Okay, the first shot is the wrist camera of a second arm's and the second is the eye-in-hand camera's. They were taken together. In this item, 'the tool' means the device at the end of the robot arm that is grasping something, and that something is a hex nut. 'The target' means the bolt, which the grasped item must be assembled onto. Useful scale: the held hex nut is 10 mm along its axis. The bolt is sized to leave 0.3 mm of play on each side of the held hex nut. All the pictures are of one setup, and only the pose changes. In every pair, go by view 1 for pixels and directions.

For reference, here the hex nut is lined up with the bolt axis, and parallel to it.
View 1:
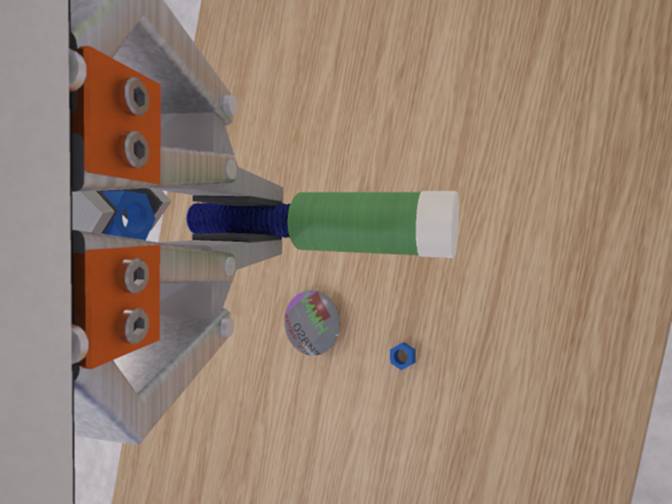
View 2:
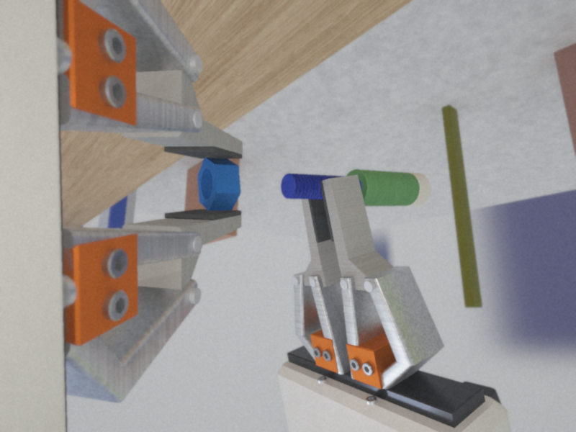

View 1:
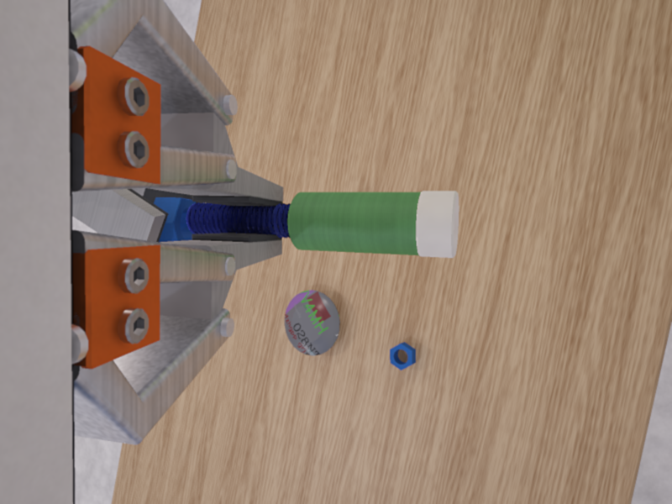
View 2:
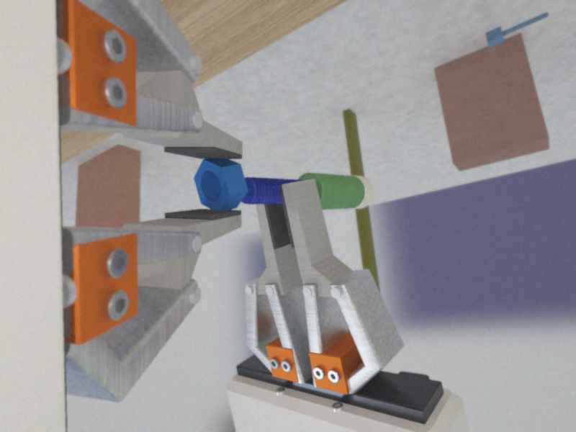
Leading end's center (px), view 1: (188,224)

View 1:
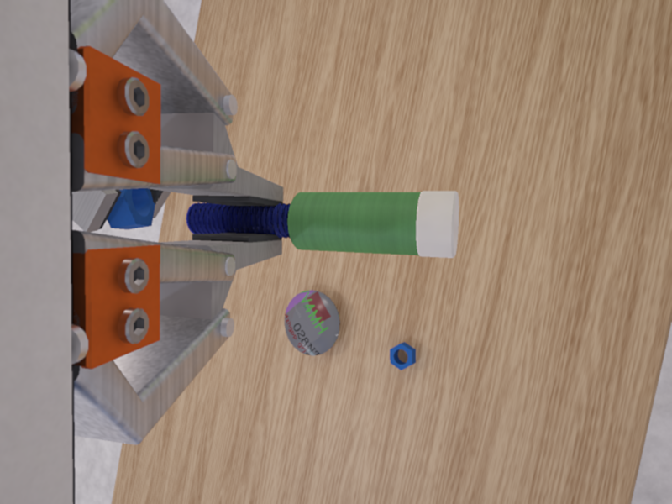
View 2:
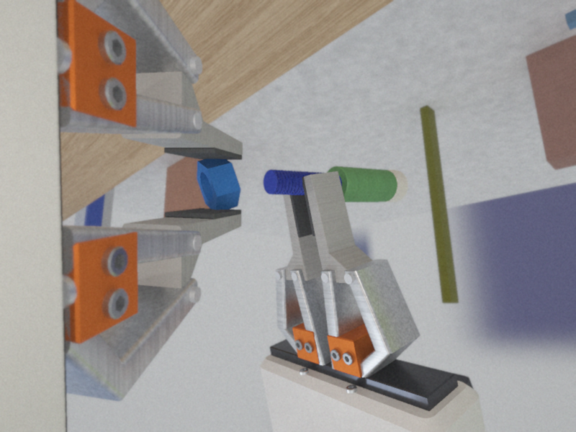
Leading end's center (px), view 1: (141,200)

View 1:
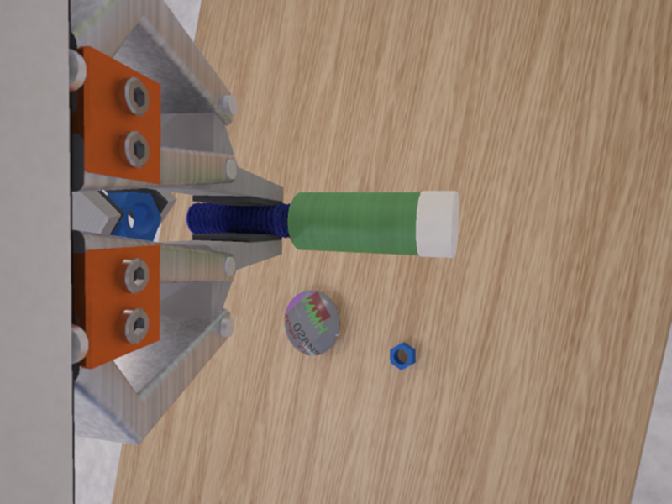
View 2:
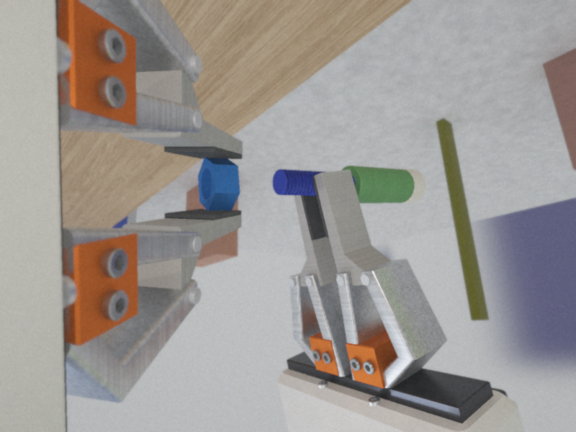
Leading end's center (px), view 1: (141,218)
